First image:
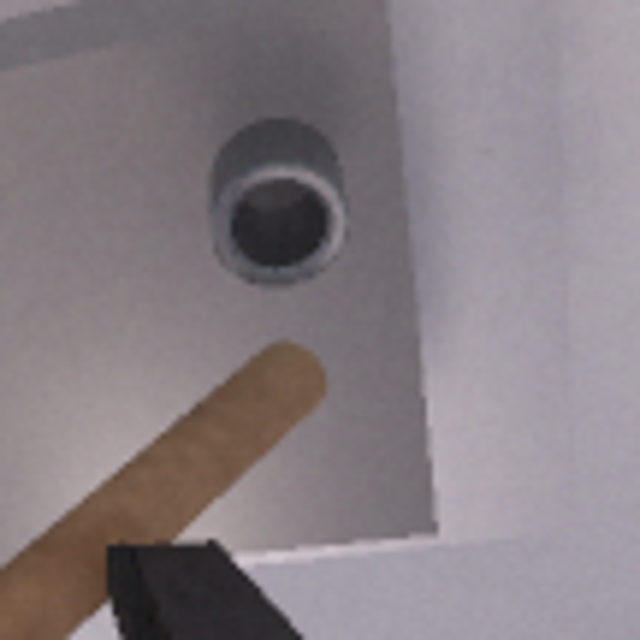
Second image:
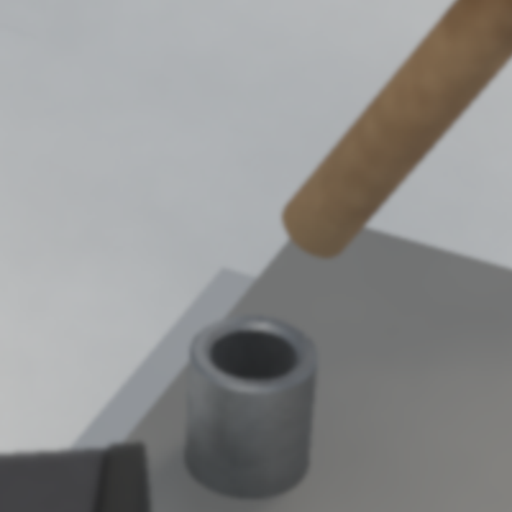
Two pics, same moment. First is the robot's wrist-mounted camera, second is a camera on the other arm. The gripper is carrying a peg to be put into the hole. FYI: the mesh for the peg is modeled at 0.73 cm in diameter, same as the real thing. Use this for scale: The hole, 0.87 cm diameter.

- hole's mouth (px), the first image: (279, 227)
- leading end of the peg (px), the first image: (290, 377)
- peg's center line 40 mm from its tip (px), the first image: (42, 595)
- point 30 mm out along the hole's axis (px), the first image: (295, 371)
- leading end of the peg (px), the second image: (314, 228)
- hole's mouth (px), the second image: (253, 350)
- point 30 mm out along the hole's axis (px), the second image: (271, 84)
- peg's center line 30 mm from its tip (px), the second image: (474, 39)
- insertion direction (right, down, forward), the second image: [-0.03, 0.82, 0.57]
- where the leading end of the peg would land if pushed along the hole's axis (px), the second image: (309, 292)
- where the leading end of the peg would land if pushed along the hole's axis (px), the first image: (286, 341)

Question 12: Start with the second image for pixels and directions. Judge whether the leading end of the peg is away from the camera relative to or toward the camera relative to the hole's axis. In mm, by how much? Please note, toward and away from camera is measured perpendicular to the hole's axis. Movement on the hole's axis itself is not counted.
away, 10.8 mm

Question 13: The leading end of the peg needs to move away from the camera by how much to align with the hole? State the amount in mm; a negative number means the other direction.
-10.8

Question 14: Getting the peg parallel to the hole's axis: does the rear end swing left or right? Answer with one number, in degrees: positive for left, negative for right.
26

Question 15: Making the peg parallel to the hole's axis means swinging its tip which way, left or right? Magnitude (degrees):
right, 26°

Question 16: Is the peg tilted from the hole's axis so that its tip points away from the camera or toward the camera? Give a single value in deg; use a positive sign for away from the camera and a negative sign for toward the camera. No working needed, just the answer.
15

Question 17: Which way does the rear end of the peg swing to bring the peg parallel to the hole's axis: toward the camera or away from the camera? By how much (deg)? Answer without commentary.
away, 15°
